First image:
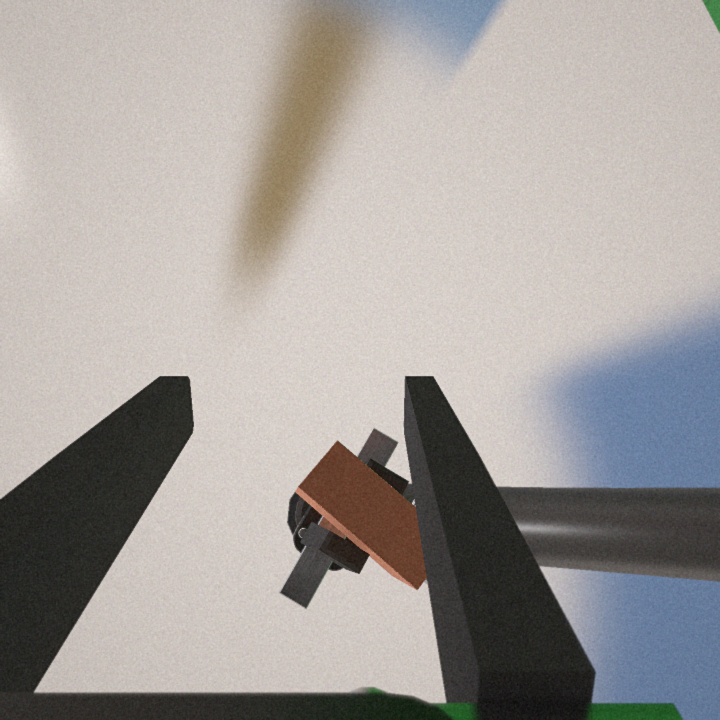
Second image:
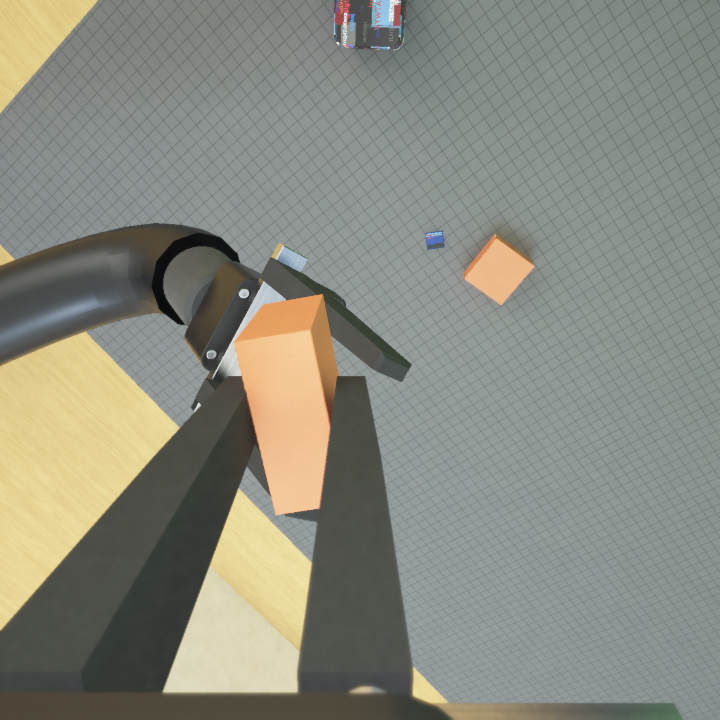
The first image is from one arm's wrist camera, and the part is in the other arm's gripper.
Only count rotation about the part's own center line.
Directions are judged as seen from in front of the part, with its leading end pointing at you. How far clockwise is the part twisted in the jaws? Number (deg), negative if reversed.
9.9
